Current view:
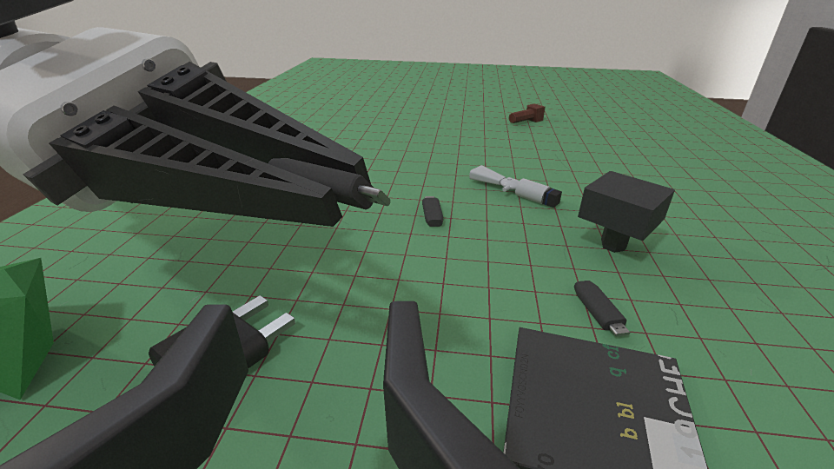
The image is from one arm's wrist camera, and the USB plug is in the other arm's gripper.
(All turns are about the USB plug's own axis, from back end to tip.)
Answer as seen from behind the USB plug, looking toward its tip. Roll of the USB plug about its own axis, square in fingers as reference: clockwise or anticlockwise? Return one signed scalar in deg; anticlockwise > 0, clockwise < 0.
-26
